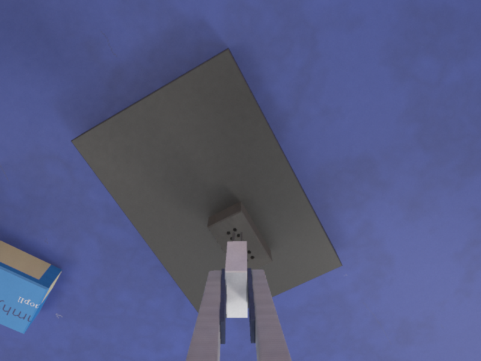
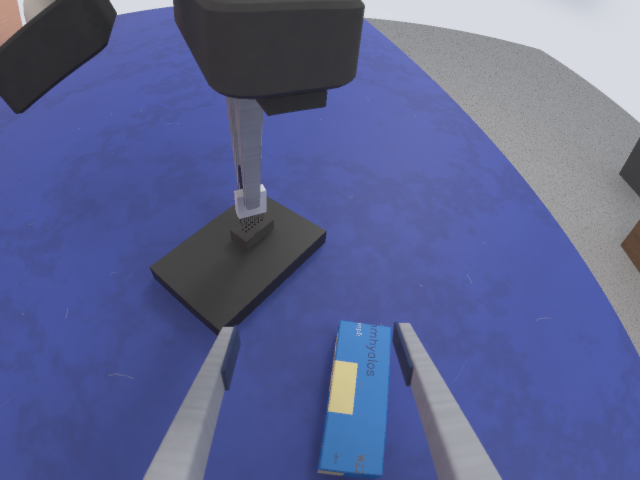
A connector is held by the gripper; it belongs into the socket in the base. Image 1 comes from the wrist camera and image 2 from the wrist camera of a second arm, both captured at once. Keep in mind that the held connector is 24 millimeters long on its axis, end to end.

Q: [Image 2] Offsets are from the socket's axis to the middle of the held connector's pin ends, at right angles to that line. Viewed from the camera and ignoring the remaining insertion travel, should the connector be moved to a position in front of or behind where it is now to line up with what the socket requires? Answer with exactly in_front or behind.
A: behind
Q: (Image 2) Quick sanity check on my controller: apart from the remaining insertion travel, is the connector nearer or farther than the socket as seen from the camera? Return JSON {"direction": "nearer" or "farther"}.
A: {"direction": "nearer"}
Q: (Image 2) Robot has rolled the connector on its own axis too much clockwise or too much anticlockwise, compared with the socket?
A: clockwise
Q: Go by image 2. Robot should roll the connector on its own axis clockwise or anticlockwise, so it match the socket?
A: anticlockwise
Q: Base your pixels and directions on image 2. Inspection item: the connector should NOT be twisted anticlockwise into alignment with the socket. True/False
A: False
